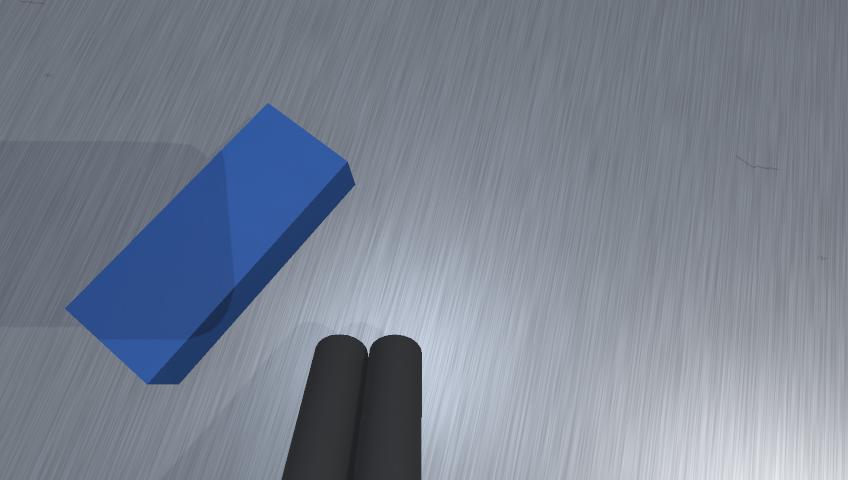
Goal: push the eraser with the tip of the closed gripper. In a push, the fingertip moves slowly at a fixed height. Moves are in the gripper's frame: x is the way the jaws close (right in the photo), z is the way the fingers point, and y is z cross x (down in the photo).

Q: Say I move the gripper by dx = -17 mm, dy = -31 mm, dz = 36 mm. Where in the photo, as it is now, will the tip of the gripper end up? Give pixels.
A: (298, 136)

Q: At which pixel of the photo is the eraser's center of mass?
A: (224, 240)

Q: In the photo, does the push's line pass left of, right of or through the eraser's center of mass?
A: Right of it

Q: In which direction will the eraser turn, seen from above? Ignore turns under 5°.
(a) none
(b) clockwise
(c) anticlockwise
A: c

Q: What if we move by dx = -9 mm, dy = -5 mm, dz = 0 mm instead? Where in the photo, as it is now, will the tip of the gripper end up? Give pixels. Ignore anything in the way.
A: (321, 340)

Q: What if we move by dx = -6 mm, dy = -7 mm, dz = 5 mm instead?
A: (337, 311)

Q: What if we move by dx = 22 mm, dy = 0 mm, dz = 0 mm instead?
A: (485, 359)
